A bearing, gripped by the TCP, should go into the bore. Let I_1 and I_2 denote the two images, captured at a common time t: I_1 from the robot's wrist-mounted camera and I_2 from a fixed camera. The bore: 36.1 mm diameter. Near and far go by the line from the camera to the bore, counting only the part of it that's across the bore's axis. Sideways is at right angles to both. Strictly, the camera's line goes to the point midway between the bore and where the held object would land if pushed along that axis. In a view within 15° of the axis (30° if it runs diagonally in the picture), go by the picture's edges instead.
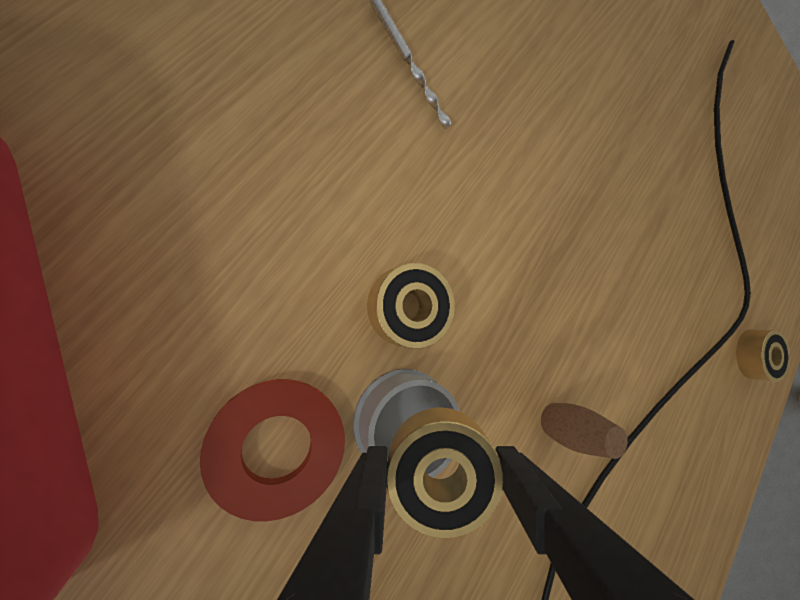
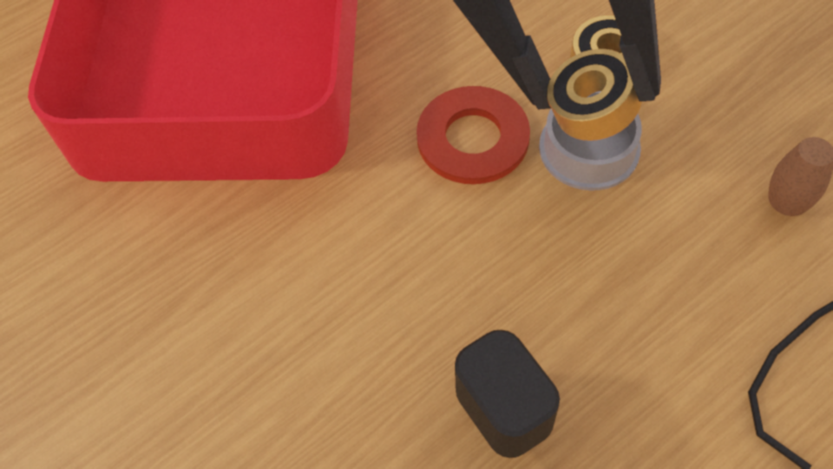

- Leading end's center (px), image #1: [439, 459]
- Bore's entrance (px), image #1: [417, 431]
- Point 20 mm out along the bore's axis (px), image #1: [441, 449]
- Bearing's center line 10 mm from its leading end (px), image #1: [443, 474]
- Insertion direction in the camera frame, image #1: [-0.36, 0.04, 0.93]
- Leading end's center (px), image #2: [598, 104]
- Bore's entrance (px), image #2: [593, 125]
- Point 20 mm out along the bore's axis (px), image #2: [599, 96]
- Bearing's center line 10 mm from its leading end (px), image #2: [592, 89]
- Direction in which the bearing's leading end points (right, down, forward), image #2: [0.40, 0.49, 0.78]
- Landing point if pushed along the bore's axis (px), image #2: [592, 132]
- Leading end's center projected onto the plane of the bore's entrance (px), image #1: [417, 440]
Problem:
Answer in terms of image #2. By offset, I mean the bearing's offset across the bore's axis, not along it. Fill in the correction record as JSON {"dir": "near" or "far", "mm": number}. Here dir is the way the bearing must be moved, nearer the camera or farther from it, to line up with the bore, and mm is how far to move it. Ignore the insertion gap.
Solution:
{"dir": "far", "mm": 3.5}
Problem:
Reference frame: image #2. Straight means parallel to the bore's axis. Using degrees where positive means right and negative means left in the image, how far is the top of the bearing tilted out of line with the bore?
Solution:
-21°
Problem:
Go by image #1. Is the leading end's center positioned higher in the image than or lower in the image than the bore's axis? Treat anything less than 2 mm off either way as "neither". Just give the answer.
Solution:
Lower
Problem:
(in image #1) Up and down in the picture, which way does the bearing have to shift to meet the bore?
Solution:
Up
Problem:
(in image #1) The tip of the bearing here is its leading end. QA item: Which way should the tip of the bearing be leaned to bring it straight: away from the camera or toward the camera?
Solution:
The tip should be leaned 14° toward the camera.
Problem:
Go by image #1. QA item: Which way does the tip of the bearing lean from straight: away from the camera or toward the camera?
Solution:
The tip leans 14° away from the camera.
